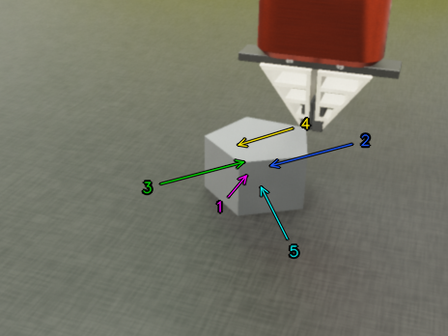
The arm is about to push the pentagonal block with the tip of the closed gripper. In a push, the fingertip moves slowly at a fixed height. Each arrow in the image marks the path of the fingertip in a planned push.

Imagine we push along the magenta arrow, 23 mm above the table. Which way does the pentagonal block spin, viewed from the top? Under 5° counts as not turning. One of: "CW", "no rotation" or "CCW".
no rotation
